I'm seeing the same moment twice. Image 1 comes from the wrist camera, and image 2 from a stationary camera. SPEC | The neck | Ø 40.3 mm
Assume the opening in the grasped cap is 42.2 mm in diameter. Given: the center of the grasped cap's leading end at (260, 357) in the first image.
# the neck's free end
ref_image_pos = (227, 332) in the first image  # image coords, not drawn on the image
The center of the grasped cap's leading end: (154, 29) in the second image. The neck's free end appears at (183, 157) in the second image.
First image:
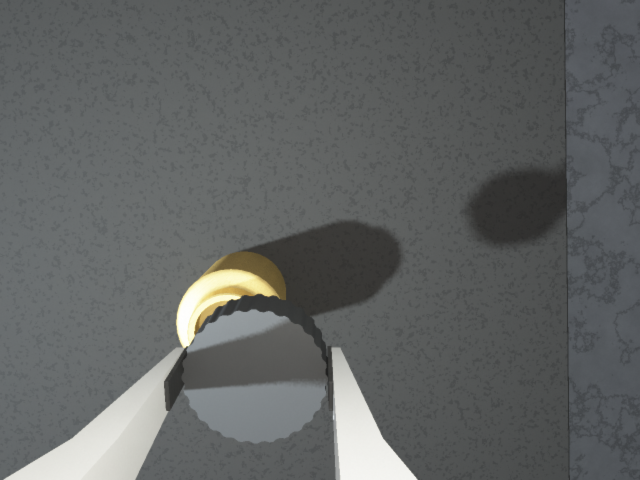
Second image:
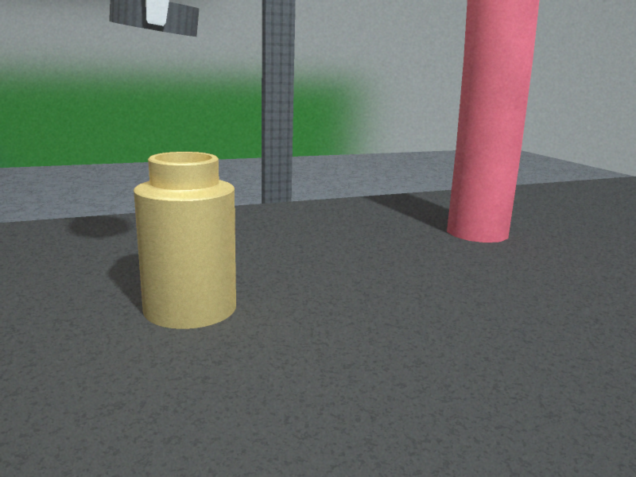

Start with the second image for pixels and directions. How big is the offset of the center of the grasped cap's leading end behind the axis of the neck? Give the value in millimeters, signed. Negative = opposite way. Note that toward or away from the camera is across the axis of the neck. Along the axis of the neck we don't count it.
19.5
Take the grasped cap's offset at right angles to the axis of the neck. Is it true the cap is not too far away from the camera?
No
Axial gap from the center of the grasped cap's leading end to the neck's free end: 70.8 mm
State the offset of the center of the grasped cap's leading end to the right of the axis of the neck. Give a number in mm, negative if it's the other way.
-12.9
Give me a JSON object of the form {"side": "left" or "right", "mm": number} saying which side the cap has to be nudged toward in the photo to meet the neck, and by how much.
{"side": "right", "mm": 12.9}
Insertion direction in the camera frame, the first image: [-0.07, -0.10, 0.99]
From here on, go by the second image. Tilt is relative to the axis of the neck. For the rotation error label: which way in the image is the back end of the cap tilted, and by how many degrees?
Right, 7°
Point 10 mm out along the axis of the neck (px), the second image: (182, 140)
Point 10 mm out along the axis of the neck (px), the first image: (224, 338)
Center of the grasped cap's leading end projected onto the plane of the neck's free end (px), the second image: (161, 151)
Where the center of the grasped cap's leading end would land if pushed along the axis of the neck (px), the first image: (268, 310)
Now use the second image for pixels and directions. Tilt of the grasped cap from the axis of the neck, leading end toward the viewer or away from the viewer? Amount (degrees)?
Away, 3°
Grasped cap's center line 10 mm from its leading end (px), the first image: (256, 370)
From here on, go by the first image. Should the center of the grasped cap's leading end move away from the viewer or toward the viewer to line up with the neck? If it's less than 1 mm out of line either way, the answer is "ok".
Away
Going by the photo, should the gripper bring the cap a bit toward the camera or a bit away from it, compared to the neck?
A bit away from the camera, 16.9 mm.
